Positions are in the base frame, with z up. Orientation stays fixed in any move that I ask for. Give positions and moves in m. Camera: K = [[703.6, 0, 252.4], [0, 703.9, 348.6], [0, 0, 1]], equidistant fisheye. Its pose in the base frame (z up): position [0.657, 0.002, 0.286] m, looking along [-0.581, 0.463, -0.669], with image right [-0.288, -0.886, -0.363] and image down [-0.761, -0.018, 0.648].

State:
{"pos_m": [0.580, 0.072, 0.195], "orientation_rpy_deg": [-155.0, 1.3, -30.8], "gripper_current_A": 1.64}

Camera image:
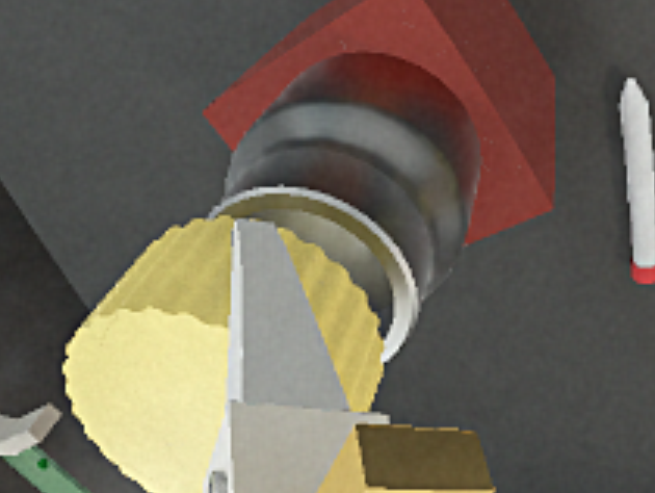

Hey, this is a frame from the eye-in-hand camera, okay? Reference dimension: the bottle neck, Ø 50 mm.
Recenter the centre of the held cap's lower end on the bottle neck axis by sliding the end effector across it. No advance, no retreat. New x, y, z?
[0.581, 0.066, 0.195]
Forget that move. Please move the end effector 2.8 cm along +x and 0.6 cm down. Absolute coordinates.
[0.608, 0.072, 0.189]
